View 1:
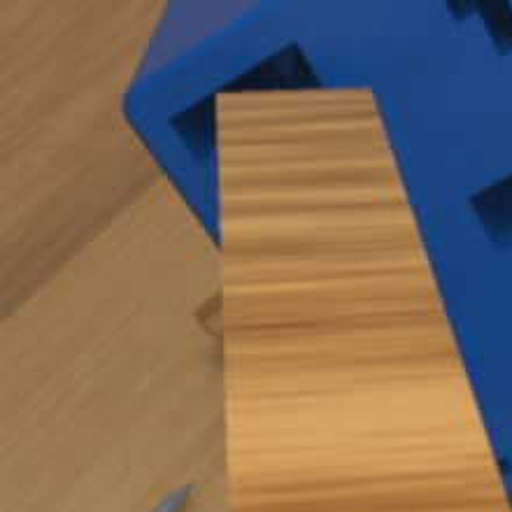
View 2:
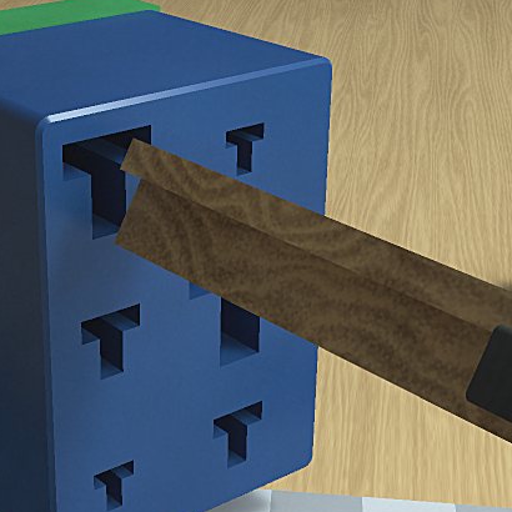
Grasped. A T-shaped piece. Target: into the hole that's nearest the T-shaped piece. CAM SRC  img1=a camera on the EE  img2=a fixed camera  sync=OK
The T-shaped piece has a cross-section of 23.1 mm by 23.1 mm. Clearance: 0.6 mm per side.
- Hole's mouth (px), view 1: [272, 147]
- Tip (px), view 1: [296, 166]
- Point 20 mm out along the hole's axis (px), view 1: [264, 198]
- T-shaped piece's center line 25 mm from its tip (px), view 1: [308, 235]
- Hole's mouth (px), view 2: [108, 185]
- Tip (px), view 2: [145, 200]
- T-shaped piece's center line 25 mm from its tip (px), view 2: [225, 236]
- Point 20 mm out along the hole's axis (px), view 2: [161, 210]
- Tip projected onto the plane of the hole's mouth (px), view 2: [123, 189]
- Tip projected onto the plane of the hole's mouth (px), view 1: [299, 144]

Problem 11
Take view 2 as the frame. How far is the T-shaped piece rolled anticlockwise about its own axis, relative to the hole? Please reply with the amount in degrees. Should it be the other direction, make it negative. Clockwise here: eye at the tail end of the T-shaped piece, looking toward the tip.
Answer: -30

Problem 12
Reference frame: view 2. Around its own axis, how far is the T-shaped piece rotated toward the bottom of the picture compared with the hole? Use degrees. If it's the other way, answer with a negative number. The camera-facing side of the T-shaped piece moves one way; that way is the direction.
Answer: -30

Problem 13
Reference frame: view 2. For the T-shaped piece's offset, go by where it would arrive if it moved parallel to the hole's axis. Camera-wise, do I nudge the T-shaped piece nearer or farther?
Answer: nearer

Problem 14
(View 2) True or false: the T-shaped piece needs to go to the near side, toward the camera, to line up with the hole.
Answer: True

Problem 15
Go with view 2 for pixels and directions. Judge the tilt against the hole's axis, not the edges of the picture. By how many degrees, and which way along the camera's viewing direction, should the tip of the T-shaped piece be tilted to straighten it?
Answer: 6° away from the camera
